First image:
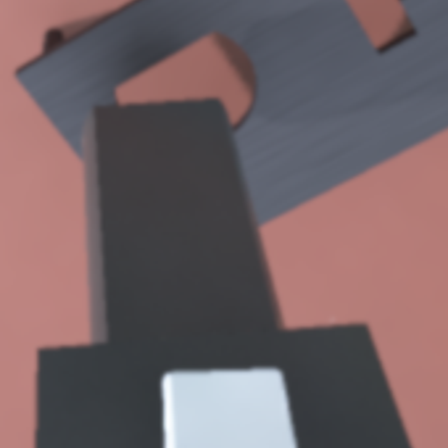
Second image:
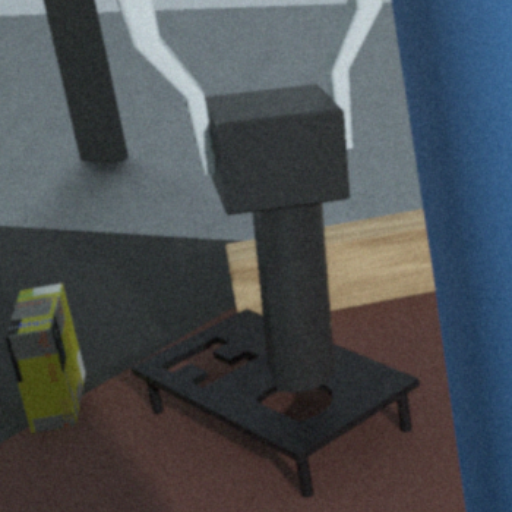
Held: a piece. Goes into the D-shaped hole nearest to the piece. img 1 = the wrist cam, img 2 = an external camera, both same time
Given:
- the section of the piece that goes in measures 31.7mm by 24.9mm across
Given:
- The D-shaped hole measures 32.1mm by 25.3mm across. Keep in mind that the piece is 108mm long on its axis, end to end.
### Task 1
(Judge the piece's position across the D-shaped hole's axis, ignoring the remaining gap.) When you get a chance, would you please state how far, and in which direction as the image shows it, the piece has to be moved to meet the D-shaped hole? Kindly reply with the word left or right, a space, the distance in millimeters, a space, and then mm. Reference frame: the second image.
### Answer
left 2 mm
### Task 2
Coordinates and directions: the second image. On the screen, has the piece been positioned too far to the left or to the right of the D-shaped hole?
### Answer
It has been positioned too far to the right.
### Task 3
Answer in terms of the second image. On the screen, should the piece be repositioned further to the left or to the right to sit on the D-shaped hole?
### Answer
It should be repositioned further to the left.
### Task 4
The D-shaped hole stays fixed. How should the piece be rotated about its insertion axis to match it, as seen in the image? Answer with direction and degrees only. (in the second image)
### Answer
counterclockwise 30 degrees
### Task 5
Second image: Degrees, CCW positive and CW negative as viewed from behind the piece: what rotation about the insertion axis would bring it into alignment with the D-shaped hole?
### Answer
30°
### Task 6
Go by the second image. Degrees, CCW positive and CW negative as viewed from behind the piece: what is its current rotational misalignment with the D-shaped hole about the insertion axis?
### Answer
-30°
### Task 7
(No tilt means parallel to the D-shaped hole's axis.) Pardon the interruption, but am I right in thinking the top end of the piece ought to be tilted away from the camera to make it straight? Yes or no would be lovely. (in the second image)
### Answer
No
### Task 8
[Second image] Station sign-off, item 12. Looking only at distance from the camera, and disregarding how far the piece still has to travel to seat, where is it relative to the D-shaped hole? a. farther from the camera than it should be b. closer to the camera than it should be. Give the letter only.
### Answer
b
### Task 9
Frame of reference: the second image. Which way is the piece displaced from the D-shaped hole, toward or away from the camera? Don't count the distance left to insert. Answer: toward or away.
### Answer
toward
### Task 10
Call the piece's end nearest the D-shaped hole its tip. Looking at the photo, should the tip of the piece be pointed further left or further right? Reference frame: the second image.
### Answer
It should be pointed further right.
